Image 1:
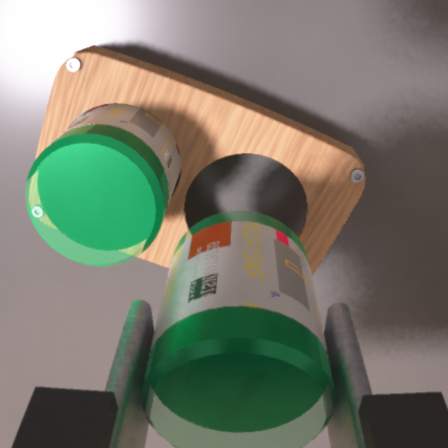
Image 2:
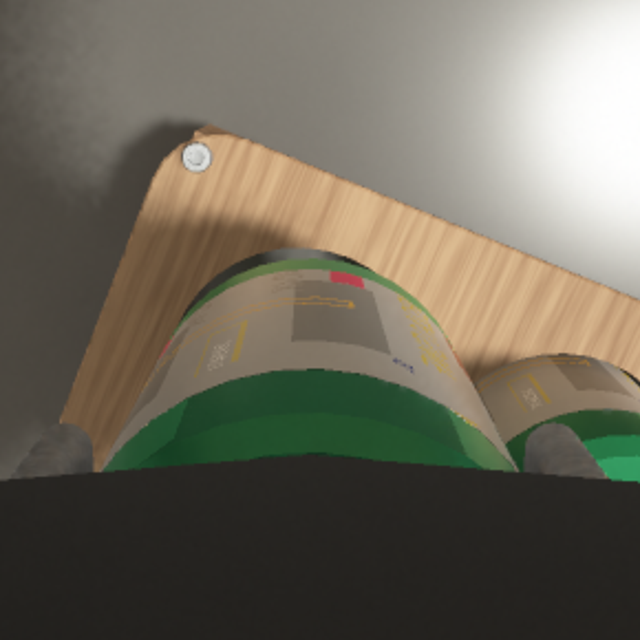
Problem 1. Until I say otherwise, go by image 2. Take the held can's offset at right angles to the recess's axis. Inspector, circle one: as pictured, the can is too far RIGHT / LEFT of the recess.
Right

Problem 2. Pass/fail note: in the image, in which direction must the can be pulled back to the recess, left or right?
Left

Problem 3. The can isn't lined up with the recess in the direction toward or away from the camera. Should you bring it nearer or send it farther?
Farther

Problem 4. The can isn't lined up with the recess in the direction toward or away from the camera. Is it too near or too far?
Too near

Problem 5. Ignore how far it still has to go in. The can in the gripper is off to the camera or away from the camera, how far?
To the camera, 5.6 mm.
